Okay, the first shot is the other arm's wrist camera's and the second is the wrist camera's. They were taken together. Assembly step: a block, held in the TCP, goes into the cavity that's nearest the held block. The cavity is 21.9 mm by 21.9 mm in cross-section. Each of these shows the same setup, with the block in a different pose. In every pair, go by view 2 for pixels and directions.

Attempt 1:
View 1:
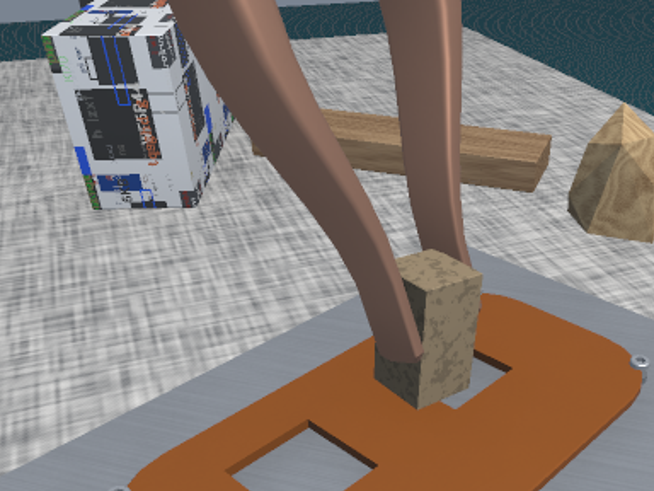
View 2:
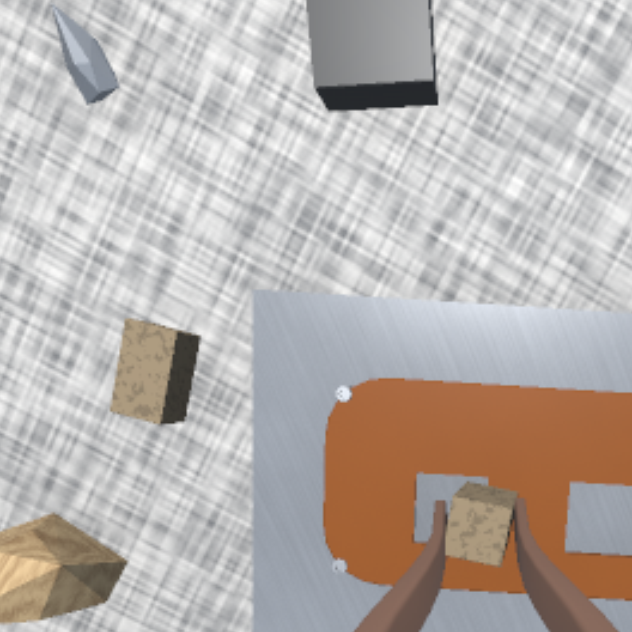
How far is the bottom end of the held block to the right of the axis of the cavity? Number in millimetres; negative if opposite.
11.4

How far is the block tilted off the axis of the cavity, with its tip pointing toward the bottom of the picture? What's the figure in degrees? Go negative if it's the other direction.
0.4

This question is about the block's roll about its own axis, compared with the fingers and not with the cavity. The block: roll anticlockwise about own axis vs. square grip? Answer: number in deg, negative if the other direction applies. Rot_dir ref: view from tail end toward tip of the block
-12.3

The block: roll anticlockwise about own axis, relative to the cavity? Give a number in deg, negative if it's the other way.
-7.3

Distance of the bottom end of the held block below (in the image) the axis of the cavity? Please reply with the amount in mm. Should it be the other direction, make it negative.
-0.2
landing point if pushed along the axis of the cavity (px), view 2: (488, 510)

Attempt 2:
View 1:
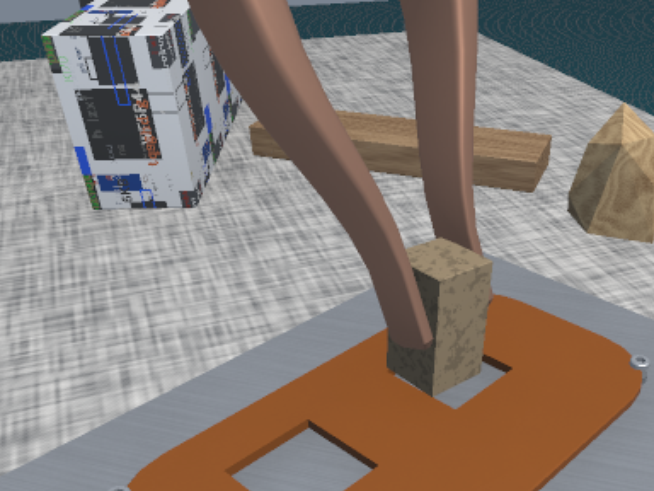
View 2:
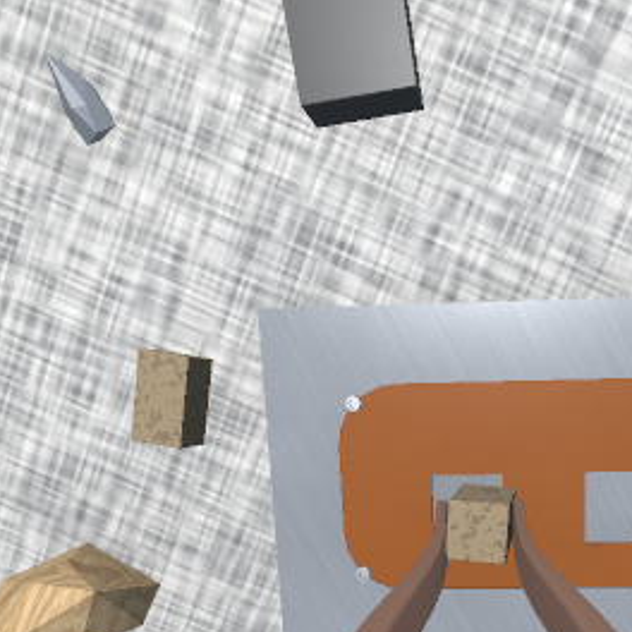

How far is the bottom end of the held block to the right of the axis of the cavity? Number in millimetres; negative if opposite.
6.3

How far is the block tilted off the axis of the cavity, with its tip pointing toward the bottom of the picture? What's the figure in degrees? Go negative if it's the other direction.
0.1

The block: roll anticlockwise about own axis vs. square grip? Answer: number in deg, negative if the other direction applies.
-5.2

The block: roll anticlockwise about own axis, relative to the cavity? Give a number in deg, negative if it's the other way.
-5.2

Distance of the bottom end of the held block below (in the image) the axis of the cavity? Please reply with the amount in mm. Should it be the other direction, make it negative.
-0.3
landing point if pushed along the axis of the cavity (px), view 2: (488, 509)

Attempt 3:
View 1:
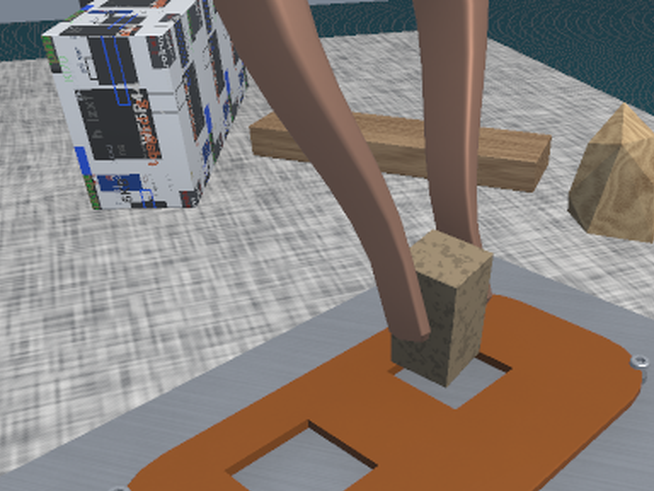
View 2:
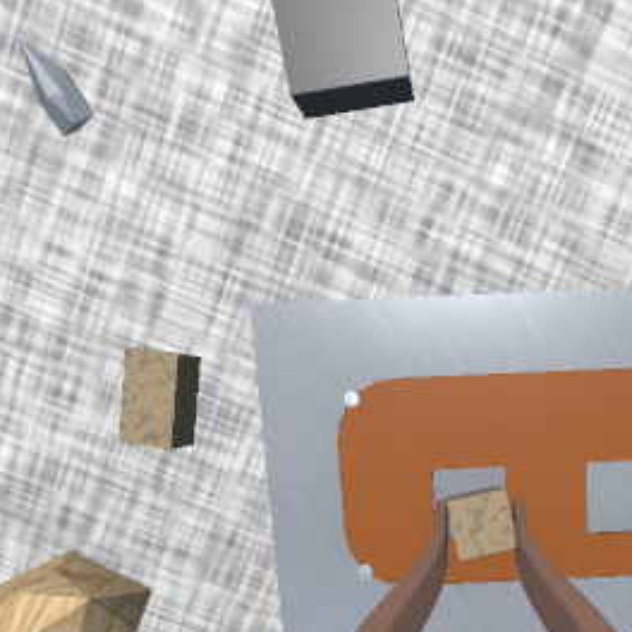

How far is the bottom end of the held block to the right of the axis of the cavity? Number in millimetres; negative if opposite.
1.8

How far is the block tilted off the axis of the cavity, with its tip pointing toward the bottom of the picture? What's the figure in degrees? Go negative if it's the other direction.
7.2

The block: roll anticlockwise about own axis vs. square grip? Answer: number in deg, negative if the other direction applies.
11.0

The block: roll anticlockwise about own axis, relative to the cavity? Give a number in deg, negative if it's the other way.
9.7

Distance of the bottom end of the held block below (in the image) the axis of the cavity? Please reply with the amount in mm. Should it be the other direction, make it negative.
3.3
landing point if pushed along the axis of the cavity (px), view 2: (476, 514)
